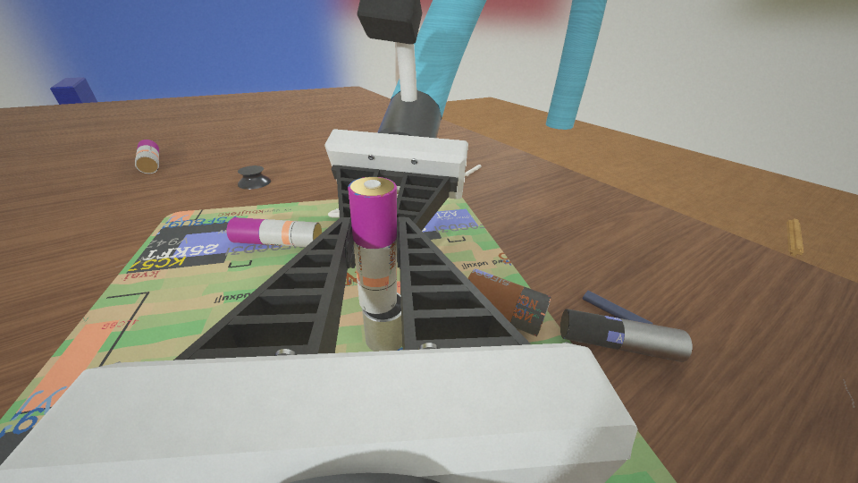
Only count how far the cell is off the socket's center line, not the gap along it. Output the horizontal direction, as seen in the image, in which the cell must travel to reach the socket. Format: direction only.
right
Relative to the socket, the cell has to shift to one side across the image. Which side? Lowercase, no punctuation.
right
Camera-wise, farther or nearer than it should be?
Farther
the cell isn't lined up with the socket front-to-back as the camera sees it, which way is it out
back, away from the camera
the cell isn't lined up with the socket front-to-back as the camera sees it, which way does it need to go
forward, toward the camera
